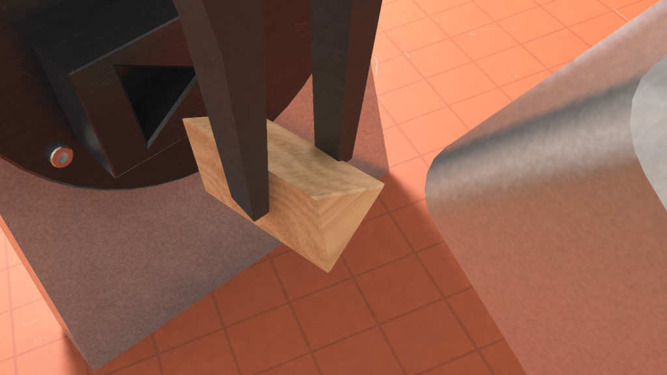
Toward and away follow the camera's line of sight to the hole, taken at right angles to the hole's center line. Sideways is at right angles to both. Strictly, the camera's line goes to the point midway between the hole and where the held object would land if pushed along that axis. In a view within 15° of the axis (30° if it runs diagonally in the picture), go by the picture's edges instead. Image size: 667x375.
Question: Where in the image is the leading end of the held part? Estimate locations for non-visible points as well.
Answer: (214, 140)
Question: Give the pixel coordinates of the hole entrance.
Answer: (156, 94)
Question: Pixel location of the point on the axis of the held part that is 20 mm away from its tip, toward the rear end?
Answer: (276, 178)
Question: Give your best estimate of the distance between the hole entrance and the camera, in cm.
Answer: 20.3 cm
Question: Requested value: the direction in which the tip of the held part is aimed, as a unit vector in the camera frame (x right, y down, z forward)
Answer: [-0.70, -0.41, 0.58]
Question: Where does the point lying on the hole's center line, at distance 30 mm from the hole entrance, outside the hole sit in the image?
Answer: (225, 146)
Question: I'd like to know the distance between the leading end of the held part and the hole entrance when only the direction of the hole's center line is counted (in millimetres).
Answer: 24.8
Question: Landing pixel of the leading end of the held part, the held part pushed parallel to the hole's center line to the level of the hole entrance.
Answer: (158, 98)
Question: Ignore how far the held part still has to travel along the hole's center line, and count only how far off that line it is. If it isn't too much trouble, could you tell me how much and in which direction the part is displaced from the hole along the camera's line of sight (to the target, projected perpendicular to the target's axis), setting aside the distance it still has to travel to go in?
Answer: 1.1 mm away from the camera
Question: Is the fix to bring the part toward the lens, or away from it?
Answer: Toward the lens, 1.1 mm.
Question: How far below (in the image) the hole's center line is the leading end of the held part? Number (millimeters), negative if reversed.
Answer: 0.5
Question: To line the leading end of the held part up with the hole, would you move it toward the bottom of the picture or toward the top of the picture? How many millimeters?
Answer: 0.5 mm up
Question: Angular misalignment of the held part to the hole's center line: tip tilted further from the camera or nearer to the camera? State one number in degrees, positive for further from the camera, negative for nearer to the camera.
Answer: -5
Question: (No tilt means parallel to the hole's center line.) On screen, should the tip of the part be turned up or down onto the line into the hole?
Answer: up
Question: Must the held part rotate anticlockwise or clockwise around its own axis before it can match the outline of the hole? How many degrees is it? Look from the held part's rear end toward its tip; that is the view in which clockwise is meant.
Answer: 1 deg anticlockwise
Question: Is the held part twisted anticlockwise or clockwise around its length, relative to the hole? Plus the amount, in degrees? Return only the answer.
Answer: 1 deg clockwise
